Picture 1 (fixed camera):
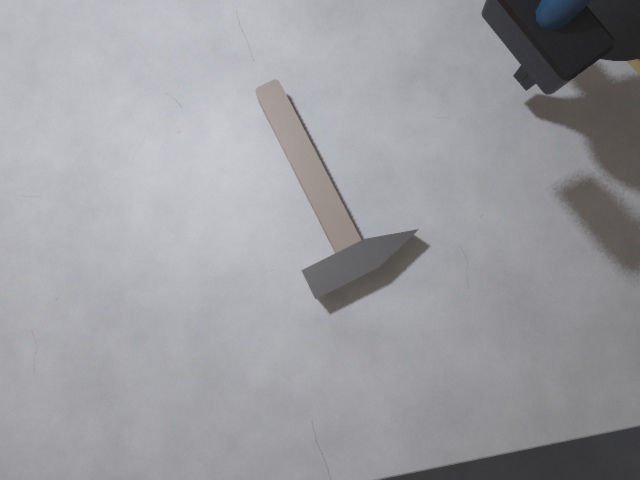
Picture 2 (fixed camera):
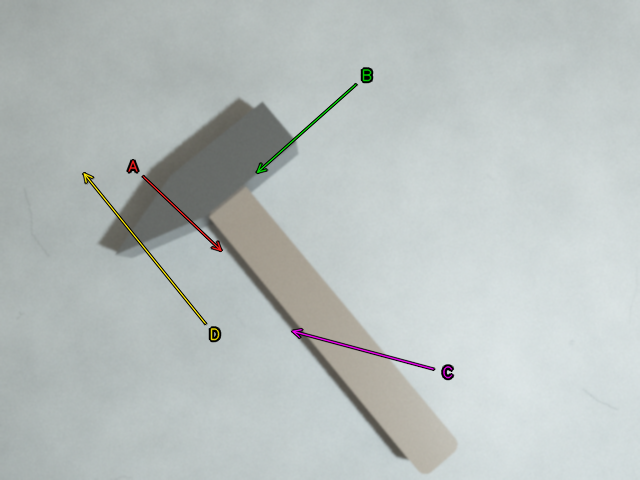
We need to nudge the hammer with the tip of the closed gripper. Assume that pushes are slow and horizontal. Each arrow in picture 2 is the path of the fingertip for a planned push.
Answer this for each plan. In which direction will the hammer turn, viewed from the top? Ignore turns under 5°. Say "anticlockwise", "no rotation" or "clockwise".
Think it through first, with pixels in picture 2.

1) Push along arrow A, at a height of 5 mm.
Center of mass: (229, 193)
Path: (143, 176) to (220, 250)
Looking along the push, its line passes 22 mm right of the center of mass.
Pushing on the right turns it counterclockwise.
Answer: anticlockwise
